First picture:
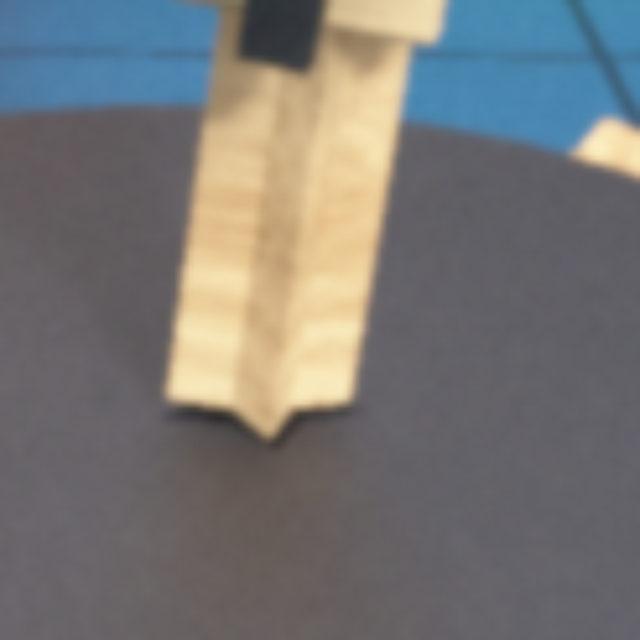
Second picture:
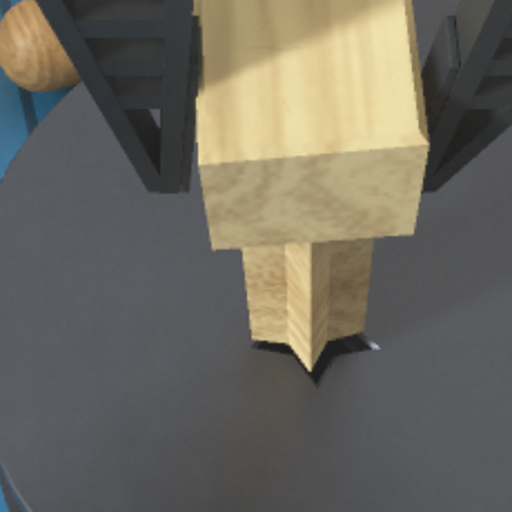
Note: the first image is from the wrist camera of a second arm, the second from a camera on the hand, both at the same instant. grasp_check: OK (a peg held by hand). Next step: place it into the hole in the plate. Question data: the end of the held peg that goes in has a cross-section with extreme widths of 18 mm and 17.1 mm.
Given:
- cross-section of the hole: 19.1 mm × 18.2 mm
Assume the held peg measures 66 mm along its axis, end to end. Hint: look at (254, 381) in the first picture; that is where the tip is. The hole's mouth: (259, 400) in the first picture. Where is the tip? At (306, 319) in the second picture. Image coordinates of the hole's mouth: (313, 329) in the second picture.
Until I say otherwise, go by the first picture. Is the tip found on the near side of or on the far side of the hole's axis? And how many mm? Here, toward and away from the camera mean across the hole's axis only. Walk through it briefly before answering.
The first picture: tip at (254, 381), hole at (259, 400)
The second picture: tip at (306, 319), hole at (313, 329)
Let g be the gap along the axis, d the offset away from the first picture's camera, and s the offset to the right in the first picture
s ≈ -0.6 mm
In the first picture it looks 1.8 mm out along the axis: 0.9 g + 0.43 d = 1.8
In the second picture it looks -1.5 mm across the axis (right is positive): 0.91 d + 0.42 s = -1.5
Solving: g = 2.7 mm, d = -1.4 mm
Final answer: 1.4 mm to the near side

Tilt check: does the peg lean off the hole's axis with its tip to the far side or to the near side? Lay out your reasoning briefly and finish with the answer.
If it were straight, the peg would be seen about 65° from end-on
It's seen about 56° from end-on
Its back end leans 65 - 56 = 9° to the near side, so its tip points to the far side
Final answer: far side
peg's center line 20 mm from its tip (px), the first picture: (280, 209)
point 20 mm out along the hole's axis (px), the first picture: (266, 213)
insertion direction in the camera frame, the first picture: [-0.02, 0.92, 0.39]
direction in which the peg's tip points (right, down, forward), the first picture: [-0.10, 0.84, 0.54]
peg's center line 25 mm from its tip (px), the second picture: (306, 243)
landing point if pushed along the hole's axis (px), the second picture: (304, 327)
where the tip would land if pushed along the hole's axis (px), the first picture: (253, 406)

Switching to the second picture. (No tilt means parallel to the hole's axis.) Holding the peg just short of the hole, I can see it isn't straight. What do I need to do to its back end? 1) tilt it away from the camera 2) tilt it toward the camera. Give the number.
1

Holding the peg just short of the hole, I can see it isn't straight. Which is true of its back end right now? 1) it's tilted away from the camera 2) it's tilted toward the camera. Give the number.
2
